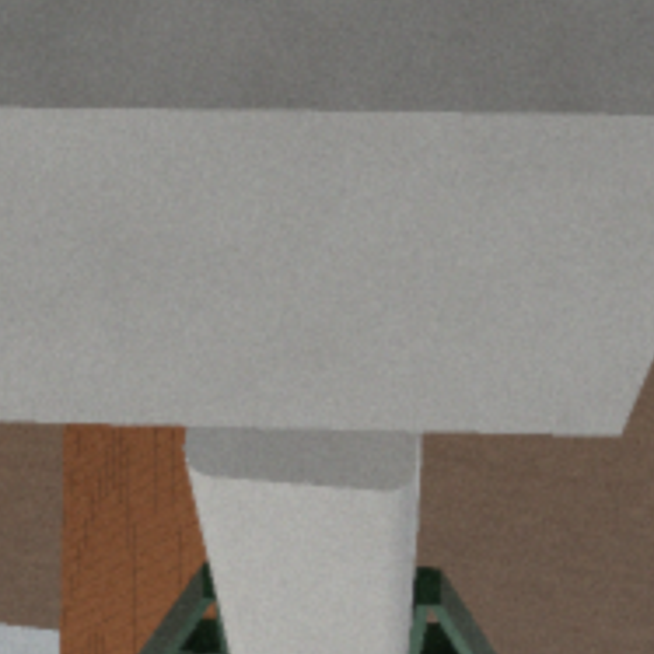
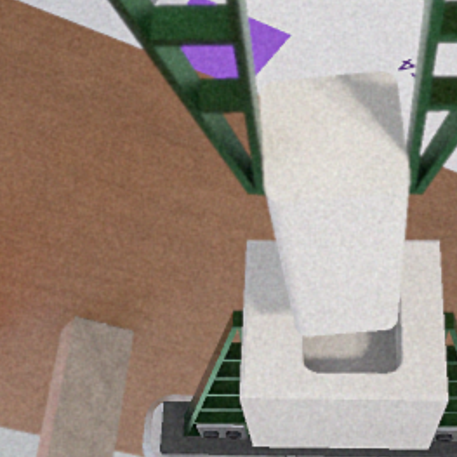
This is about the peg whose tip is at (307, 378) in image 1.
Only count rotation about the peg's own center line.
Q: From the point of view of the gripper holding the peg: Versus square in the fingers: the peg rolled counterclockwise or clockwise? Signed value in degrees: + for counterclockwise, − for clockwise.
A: 5
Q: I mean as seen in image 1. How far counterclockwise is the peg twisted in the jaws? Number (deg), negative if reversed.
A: -5
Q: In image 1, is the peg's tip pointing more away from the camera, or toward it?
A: toward
